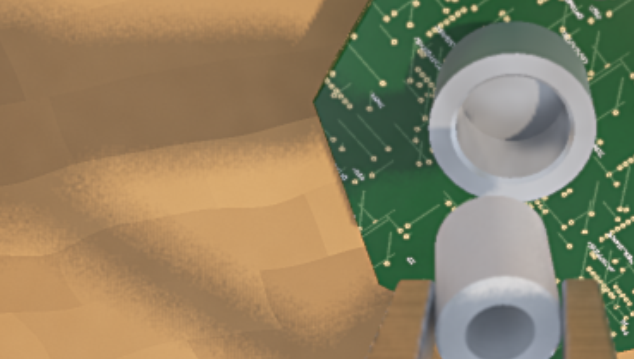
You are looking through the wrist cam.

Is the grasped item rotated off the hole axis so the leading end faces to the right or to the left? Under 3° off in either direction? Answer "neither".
left
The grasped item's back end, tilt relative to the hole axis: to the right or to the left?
right
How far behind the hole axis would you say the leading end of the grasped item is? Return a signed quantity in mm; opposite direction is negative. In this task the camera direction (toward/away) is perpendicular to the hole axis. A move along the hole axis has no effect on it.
7.9
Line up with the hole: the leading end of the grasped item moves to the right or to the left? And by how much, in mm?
right, 3.4 mm
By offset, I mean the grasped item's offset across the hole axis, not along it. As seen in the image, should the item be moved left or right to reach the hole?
Right
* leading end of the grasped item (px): (491,243)
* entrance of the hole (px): (513,130)
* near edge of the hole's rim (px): (514,78)
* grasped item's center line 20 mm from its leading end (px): (500,332)
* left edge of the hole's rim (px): (455,130)
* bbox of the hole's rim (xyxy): [455, 78, 570, 180]
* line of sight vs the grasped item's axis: 37°
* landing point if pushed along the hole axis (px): (494,167)
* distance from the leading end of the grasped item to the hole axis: 8.6 mm
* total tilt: 5°
